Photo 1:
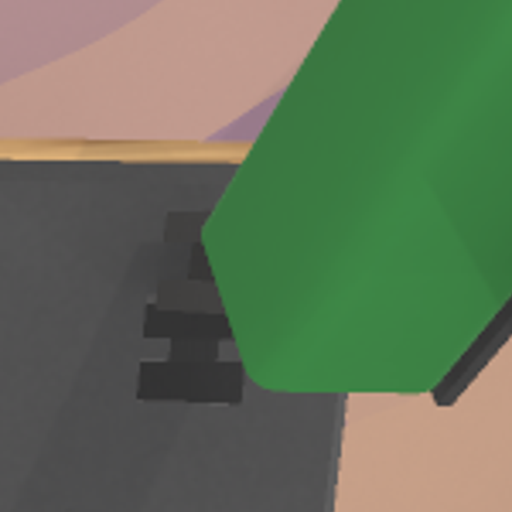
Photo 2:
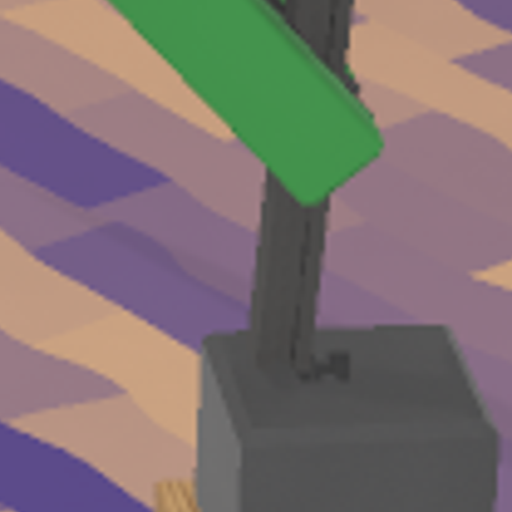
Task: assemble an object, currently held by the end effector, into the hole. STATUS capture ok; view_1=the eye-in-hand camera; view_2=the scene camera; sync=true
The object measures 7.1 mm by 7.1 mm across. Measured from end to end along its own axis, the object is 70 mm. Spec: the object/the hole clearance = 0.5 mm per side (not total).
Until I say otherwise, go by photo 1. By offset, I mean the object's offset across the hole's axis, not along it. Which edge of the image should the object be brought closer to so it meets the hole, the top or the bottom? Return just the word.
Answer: bottom
